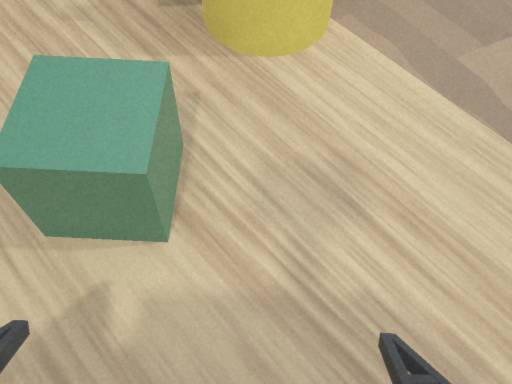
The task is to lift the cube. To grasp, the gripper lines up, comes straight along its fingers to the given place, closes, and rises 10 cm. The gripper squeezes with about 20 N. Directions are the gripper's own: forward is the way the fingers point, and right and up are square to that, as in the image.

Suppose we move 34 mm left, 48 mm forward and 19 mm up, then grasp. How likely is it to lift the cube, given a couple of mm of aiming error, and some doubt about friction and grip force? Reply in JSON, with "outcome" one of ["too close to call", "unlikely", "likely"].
{"outcome": "unlikely"}

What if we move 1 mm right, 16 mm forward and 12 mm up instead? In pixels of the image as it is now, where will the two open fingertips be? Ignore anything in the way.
[53, 253] and [371, 264]

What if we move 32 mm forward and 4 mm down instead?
[77, 277] and [352, 287]

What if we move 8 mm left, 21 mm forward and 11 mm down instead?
[41, 313] and [331, 324]
